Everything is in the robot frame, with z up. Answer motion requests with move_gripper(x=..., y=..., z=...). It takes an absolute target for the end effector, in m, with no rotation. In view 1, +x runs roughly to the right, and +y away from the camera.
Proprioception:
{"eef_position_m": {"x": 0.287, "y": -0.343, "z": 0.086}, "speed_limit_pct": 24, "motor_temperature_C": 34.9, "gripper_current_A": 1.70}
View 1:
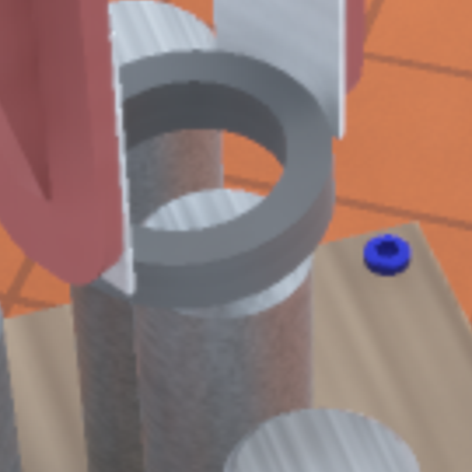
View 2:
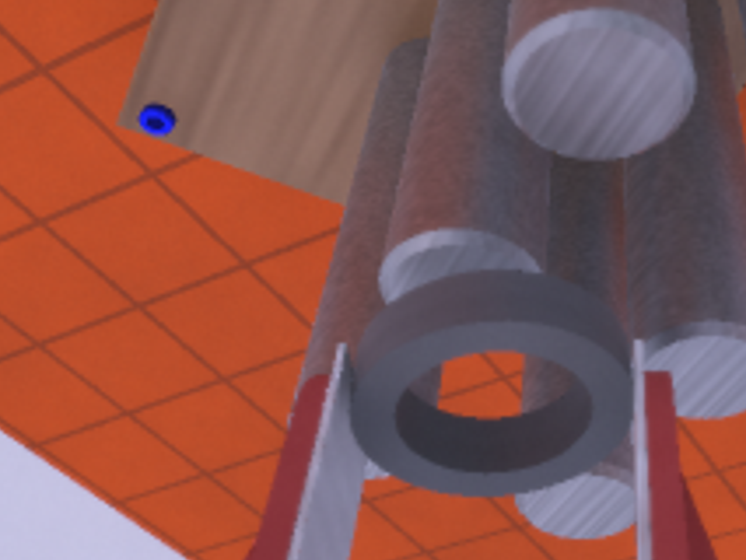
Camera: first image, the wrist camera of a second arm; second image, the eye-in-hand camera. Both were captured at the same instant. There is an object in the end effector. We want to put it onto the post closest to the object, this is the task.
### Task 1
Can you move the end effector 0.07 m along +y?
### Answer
move_gripper(x=0.287, y=-0.273, z=0.086)
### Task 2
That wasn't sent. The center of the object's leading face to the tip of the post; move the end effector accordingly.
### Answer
move_gripper(x=0.289, y=-0.340, z=0.079)
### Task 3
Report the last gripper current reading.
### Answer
1.70 A
